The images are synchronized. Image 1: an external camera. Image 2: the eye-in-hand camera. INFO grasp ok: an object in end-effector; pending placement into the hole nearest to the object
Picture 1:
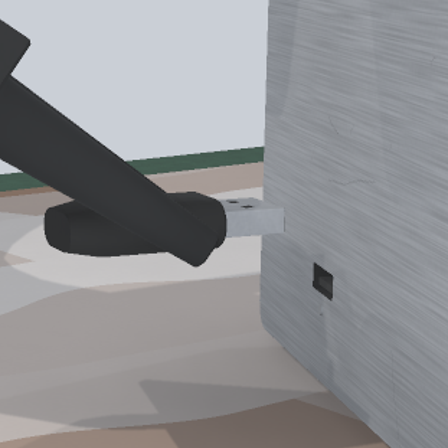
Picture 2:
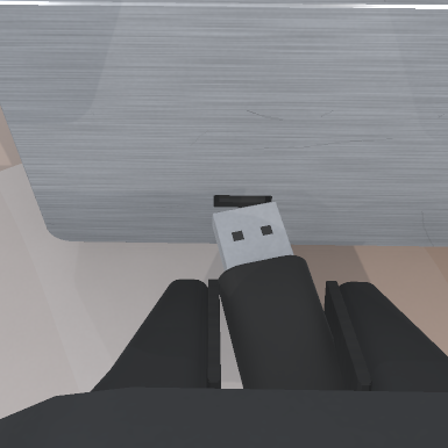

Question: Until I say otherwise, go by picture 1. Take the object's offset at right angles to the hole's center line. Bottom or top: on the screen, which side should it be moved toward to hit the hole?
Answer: bottom
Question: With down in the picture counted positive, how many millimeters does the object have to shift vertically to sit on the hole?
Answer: 11.9 mm
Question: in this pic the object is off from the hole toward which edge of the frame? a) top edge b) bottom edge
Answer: a
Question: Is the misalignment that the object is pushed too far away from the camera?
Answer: No
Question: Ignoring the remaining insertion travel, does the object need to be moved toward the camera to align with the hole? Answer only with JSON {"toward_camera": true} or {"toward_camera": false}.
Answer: {"toward_camera": false}
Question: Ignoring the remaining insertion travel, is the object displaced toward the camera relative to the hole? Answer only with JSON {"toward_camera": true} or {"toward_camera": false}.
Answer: {"toward_camera": true}
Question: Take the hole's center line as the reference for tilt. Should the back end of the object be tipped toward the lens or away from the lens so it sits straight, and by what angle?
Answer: Away from the lens, 13°
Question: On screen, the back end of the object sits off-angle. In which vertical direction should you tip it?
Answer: Up
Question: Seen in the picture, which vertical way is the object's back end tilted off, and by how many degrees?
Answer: Down, 3°
